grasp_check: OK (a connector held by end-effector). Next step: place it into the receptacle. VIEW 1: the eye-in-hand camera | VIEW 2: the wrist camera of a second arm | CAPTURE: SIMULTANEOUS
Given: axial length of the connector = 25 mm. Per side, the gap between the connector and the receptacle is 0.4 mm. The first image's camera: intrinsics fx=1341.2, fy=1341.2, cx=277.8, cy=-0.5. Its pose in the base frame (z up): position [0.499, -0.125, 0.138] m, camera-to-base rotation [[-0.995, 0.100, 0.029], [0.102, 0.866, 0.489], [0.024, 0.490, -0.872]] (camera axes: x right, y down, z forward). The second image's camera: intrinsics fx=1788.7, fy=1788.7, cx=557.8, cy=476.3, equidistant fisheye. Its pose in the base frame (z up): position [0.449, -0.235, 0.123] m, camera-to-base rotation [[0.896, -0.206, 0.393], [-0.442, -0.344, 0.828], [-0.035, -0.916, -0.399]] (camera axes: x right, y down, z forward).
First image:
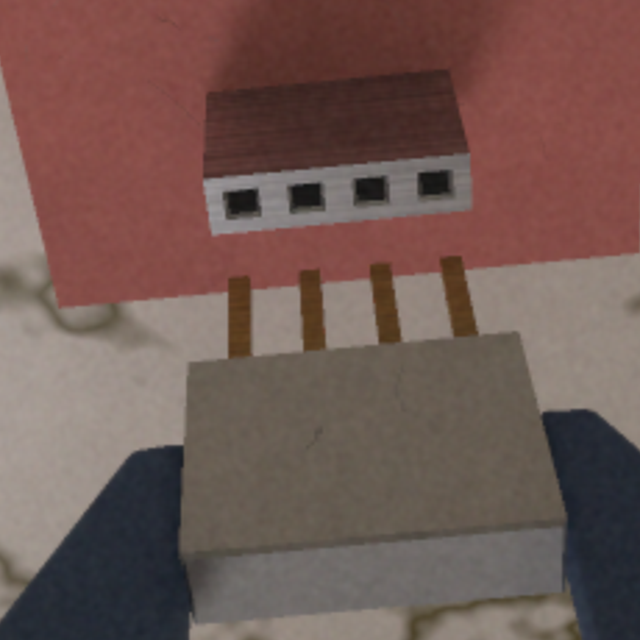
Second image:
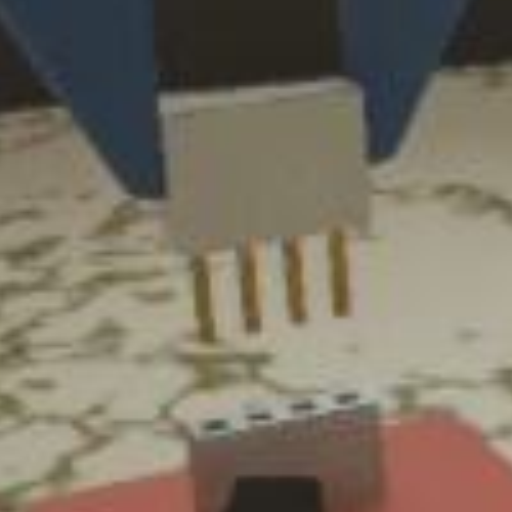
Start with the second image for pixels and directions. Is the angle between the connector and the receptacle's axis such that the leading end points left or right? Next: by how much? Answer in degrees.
0 degrees
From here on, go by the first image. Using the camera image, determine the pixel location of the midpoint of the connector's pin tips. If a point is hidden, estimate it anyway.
(345, 274)
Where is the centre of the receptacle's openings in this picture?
(338, 194)
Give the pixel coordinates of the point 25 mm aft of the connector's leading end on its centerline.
(376, 574)
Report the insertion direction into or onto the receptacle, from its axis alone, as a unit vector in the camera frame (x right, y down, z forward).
[-0.02, -0.49, 0.87]
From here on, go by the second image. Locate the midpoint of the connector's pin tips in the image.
(275, 327)
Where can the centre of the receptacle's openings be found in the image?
(281, 411)
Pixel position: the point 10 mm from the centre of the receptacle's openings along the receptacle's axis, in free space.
(273, 324)
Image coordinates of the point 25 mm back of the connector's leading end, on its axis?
(254, 97)
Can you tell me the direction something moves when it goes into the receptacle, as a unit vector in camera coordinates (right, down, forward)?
[0.04, 0.92, 0.40]
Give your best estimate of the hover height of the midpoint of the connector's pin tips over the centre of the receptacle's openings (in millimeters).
9.7 mm
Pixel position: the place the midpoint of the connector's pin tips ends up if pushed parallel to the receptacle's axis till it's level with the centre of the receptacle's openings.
(283, 412)
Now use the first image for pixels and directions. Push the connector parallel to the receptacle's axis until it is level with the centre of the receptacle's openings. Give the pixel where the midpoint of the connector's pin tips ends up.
(336, 192)
